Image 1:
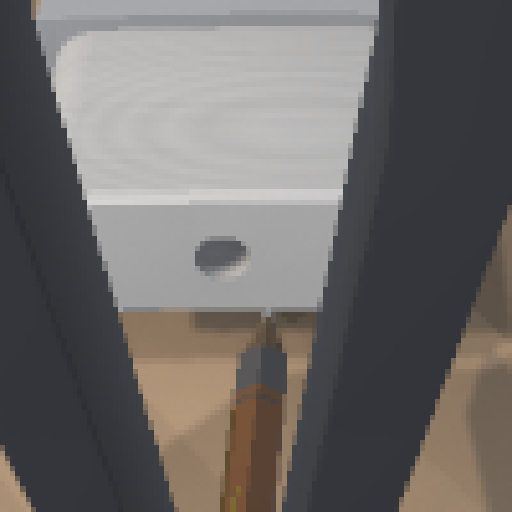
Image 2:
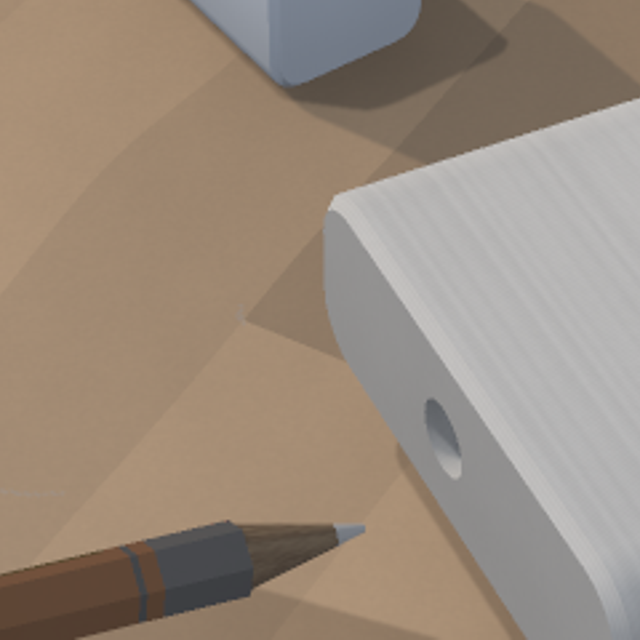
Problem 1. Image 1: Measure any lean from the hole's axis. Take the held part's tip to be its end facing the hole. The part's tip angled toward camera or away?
away
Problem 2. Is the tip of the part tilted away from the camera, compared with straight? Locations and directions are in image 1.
Yes
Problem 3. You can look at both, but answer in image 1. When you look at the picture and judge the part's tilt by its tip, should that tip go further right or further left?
The tip should go further left.
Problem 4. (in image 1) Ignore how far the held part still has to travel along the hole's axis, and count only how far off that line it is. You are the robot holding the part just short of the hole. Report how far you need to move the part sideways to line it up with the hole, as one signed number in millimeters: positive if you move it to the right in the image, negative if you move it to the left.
-7 mm
